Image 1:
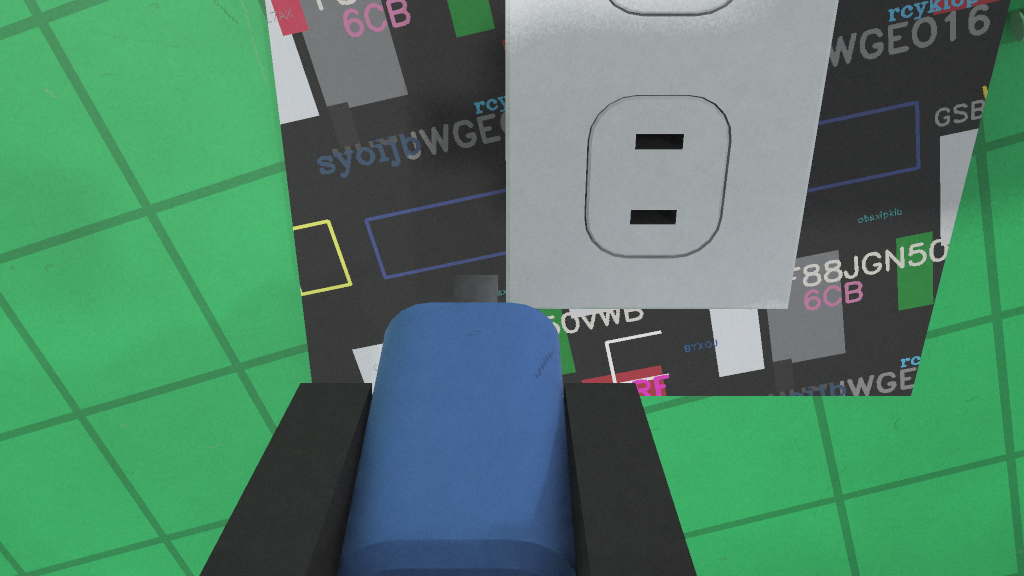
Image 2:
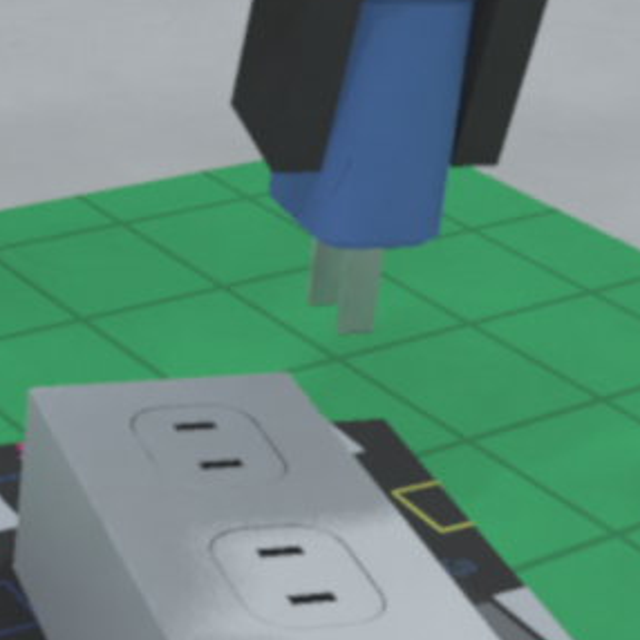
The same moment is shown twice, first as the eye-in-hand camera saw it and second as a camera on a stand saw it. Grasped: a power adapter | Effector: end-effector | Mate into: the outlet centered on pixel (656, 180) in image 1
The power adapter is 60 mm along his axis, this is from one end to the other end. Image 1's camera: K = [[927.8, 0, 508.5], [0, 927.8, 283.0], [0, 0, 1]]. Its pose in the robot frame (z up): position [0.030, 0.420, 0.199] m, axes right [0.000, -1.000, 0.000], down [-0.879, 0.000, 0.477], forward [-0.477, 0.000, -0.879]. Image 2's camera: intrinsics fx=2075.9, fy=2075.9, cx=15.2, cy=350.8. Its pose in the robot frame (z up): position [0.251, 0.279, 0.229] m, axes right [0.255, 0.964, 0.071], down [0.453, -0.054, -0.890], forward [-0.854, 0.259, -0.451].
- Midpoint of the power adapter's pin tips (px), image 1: (477, 313)
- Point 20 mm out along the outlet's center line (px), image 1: (676, 235)
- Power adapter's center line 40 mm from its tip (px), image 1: (467, 506)
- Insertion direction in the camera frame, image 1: [0.00, -0.48, 0.88]
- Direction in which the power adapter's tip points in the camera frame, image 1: [0.00, -0.53, 0.85]
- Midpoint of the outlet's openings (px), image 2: (208, 445)
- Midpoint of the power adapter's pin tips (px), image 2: (338, 318)
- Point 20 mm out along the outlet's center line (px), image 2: (222, 336)
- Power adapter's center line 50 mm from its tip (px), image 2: (374, 33)
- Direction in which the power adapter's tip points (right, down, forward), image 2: [-0.06, 0.92, 0.40]
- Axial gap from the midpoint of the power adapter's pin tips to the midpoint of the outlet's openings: 13.7 mm
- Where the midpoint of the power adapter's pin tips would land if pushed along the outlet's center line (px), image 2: (327, 388)
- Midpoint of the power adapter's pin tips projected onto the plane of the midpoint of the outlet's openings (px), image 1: (480, 271)
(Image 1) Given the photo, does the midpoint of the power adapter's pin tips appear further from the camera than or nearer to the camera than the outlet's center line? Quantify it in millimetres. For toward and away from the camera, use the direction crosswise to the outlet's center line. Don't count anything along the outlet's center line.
Further, 12.0 mm
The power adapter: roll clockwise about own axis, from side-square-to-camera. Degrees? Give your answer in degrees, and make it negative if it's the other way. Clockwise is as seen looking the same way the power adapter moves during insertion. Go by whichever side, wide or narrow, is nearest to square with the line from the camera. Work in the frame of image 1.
-3.6
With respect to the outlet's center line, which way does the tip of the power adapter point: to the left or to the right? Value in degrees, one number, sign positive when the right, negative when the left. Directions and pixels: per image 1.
+0.6
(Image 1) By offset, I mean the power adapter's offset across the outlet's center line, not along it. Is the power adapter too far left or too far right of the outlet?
left
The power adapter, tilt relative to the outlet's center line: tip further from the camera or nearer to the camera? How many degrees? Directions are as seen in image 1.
Nearer, 3.6 degrees
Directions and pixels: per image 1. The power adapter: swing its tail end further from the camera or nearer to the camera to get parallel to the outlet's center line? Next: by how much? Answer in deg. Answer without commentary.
Nearer, 3.6 degrees
